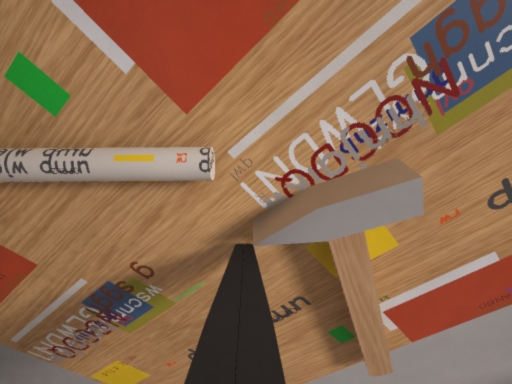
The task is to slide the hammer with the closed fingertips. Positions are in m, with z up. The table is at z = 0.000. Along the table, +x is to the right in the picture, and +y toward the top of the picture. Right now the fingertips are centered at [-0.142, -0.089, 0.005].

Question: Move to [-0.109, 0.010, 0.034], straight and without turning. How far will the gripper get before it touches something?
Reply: About 0.012 m
